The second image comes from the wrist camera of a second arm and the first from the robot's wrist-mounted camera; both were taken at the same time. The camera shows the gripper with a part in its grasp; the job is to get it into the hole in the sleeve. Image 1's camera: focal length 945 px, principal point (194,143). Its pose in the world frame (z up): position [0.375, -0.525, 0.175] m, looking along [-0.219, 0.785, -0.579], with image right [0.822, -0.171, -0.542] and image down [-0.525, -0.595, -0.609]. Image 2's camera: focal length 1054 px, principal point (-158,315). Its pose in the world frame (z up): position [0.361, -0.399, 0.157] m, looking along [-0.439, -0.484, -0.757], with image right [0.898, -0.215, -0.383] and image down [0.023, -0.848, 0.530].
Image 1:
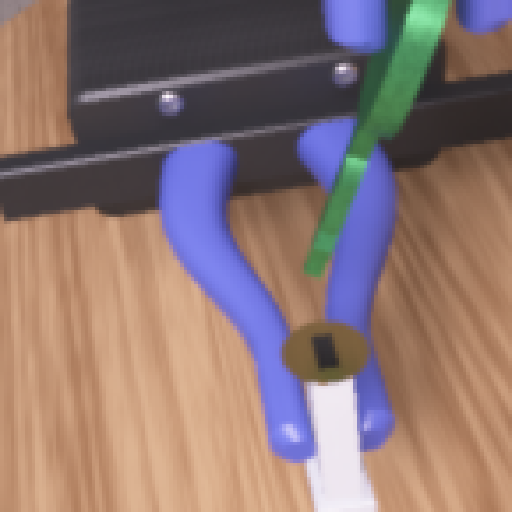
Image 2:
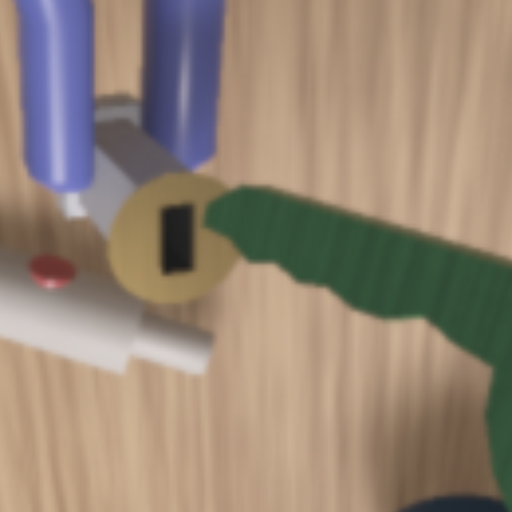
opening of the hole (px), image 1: (325,351)
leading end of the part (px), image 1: (312,272)
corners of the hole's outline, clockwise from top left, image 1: (310,336), (331,333), (340,366), (318,370)
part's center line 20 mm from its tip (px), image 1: (359,150)
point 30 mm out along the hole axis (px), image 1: (305,172)
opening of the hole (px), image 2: (176,239)
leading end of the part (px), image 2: (217,215)
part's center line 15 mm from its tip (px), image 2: (379,272)
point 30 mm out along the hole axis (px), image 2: (331,402)
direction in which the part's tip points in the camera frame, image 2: [-0.39, -0.33, 0.86]
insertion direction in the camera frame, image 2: [-0.02, -0.40, 0.92]
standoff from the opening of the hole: 10 mm
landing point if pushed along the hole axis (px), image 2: (177,179)
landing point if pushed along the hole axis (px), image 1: (318,324)

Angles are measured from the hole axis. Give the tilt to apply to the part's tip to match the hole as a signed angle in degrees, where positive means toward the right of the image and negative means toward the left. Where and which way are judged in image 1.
+22°

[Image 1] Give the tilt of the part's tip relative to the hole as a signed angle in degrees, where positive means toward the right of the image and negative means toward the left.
-22°

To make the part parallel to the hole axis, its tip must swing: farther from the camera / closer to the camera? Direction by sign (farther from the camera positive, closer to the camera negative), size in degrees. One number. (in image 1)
2

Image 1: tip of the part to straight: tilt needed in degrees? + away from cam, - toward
+2°

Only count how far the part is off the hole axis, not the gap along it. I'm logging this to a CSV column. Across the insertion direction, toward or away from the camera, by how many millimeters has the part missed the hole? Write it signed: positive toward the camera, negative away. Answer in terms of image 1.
-5

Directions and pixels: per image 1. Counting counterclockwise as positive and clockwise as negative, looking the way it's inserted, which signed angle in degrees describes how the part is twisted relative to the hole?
-16°

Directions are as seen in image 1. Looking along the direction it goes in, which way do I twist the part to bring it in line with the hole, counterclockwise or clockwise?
Twist it 16° counterclockwise.
